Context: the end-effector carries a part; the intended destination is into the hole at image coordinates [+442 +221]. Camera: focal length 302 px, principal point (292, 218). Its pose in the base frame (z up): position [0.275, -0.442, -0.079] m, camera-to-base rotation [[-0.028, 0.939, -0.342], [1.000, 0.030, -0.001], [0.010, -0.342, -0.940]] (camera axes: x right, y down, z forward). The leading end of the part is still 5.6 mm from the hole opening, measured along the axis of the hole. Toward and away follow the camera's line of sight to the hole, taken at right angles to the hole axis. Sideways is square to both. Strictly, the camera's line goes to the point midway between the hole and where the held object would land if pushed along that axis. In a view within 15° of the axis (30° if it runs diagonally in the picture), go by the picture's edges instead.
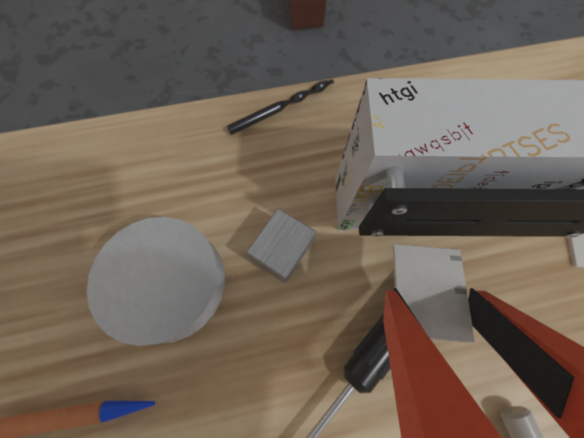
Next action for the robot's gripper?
Tilt the part's back end 2° to the right and 7° further from the camera, pivoting on its leading end. Shift the part 6.5 mm to the right and 11.5 mm nearer to the camera. Then slide it straight in.
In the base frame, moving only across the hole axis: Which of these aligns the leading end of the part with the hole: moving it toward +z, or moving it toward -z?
+z
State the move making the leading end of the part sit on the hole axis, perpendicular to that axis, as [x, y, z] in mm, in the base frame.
[0.0, 0.7, 13.2]
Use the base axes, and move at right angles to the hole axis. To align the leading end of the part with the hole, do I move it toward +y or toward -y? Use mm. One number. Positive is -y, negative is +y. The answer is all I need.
-0.7
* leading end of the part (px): (425, 247)
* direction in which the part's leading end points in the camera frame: [0.09, -0.90, 0.43]
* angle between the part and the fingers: 48°
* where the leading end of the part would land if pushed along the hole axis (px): (423, 233)
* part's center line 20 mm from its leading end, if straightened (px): (434, 303)
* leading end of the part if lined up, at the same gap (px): (445, 237)
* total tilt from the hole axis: 7°
